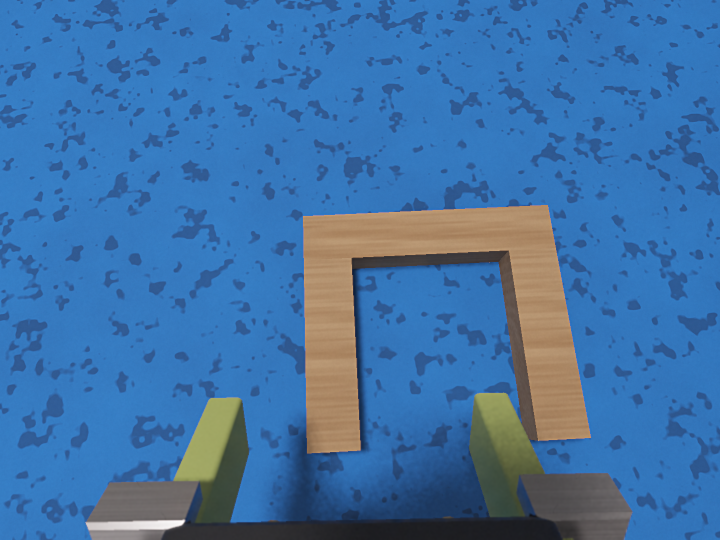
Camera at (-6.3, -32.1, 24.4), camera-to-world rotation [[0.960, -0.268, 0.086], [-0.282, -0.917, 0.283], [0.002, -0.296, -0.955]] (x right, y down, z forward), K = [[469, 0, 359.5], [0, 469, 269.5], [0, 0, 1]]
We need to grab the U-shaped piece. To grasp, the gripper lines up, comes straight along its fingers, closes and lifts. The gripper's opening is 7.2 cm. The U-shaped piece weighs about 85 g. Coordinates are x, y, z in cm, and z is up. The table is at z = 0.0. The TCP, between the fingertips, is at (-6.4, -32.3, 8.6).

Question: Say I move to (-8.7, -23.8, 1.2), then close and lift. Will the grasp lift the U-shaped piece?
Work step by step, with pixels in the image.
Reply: Open fingertips: (200, 270) and (339, 267)
Their height above the table: 1.2 cm
Way in: a finger hits the U-shaped piece at (353, 302).
Answer: No
